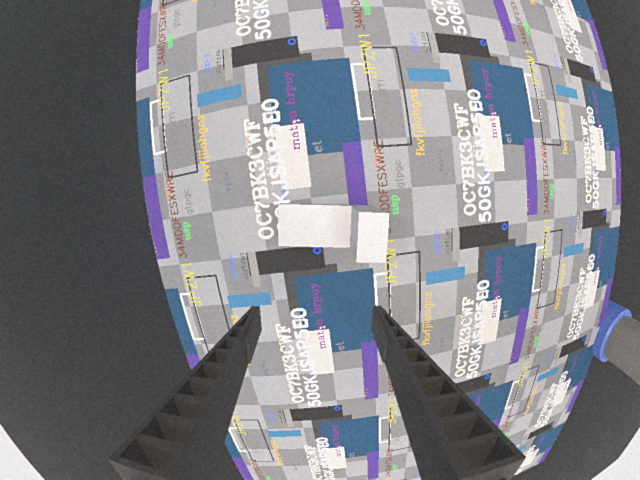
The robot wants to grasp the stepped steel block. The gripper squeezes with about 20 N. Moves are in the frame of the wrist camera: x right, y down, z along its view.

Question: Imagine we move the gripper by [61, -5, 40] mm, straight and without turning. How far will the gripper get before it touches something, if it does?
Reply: All the way
